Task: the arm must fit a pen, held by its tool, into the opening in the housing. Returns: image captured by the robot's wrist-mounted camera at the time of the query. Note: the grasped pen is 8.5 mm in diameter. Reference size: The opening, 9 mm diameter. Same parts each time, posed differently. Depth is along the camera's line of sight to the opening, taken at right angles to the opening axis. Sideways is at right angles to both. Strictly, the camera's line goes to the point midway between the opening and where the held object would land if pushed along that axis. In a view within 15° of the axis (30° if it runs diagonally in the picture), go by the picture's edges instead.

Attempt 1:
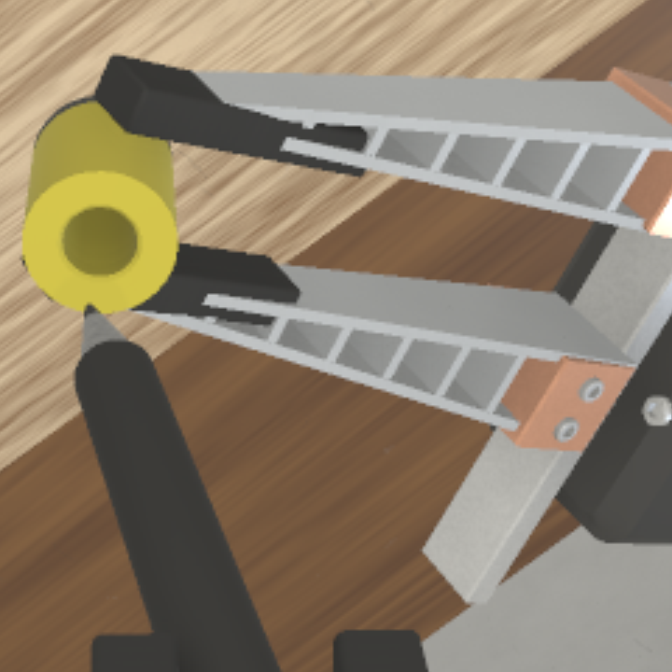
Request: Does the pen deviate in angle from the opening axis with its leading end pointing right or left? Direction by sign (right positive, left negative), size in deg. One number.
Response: -10

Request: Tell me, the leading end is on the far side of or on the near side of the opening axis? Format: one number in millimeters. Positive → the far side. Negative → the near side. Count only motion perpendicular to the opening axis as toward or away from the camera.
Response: 1.6

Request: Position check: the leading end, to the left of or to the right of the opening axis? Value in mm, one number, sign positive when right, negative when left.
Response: -1.0

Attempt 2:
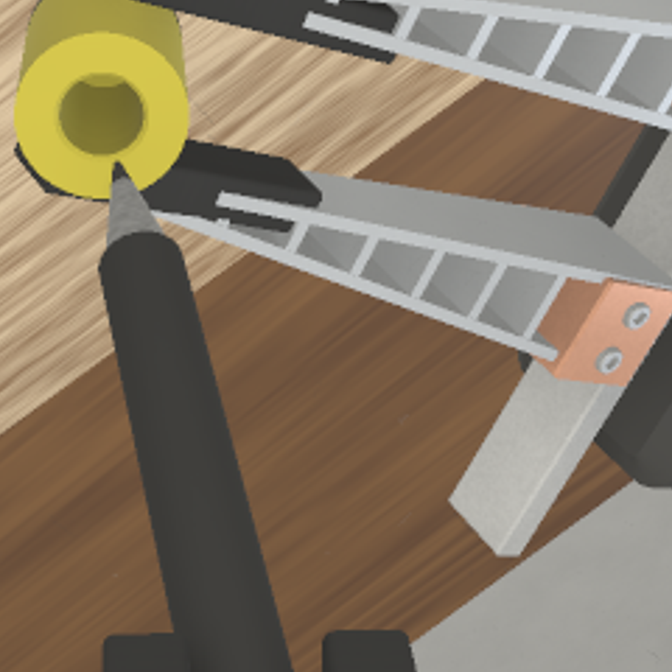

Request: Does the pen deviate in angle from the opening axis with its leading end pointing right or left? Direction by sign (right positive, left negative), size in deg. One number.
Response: -9

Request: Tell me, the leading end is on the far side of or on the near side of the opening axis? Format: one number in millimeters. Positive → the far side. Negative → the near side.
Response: 4.9

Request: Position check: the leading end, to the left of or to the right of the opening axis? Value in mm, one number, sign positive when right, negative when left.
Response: 1.8

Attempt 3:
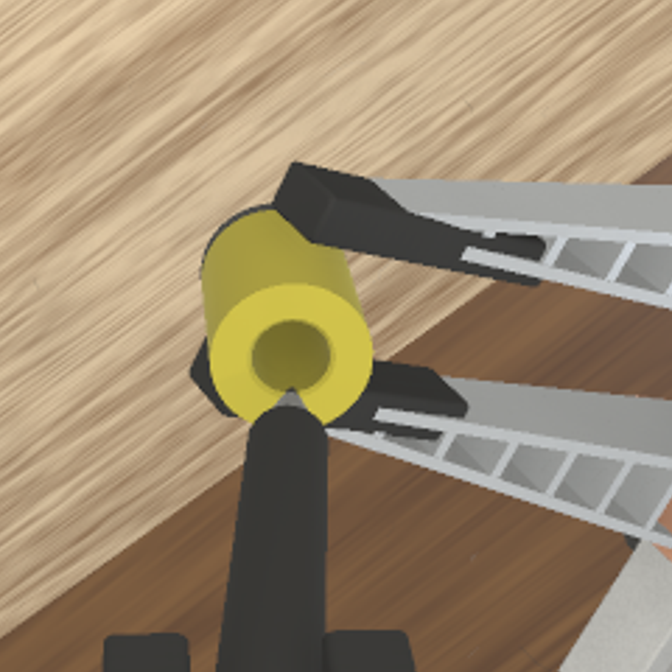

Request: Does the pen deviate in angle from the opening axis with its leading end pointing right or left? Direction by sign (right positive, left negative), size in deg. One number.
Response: 5

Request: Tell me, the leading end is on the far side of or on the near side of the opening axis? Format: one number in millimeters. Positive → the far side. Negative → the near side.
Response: 3.8

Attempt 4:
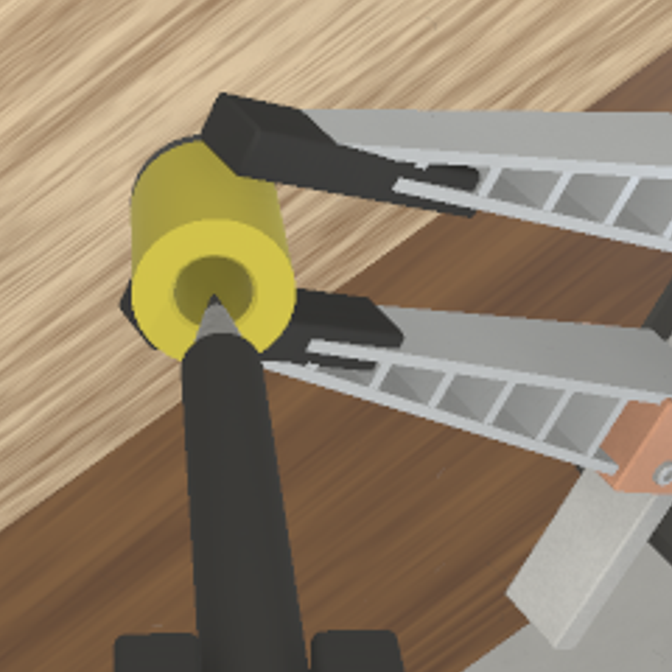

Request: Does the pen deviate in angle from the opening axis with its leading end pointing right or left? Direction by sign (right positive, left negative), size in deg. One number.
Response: 0

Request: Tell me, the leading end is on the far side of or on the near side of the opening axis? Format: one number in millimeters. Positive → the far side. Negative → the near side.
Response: 0.0

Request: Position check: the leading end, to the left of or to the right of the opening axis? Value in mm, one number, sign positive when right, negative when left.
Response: 0.0

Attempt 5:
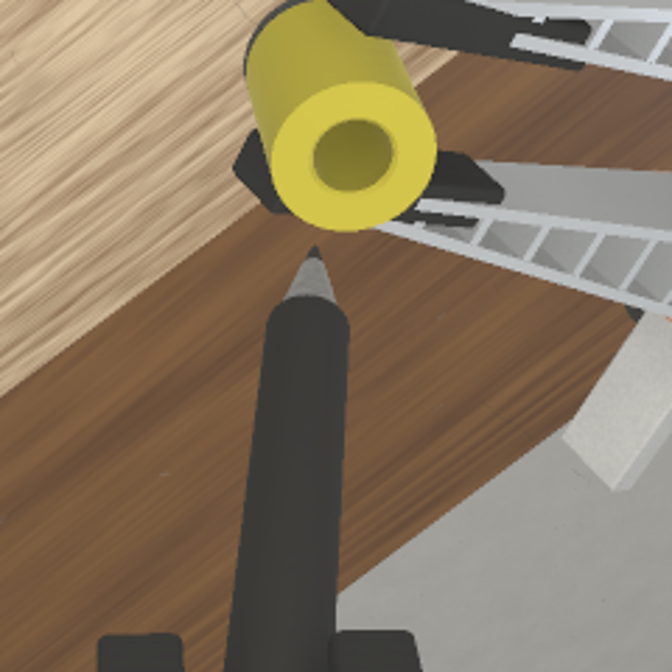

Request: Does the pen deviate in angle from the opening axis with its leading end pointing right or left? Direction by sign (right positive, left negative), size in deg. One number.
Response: 10

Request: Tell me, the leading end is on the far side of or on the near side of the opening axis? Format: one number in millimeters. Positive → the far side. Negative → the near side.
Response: 5.2

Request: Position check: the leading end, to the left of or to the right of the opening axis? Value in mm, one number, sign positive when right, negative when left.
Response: -7.2

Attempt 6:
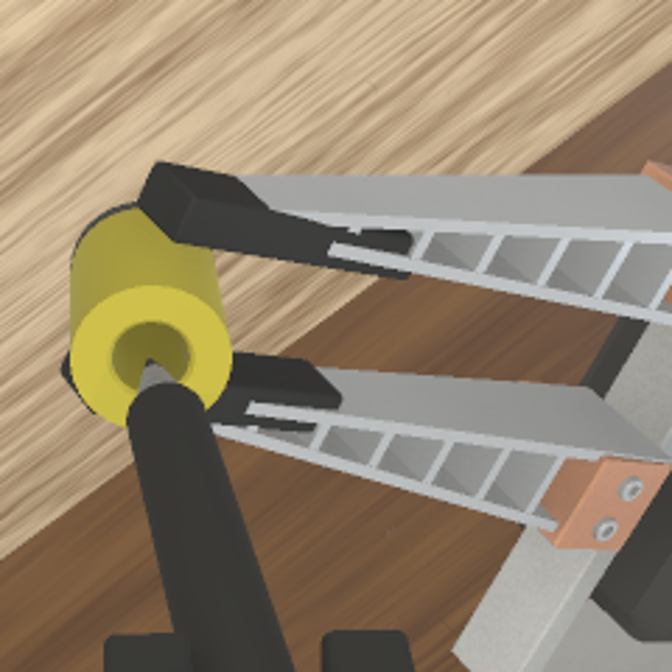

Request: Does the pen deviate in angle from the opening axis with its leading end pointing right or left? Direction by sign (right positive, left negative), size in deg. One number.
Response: -4

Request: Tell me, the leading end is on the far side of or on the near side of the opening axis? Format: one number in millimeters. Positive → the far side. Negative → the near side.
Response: -0.2

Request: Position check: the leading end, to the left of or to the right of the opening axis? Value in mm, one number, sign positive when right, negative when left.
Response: -0.2
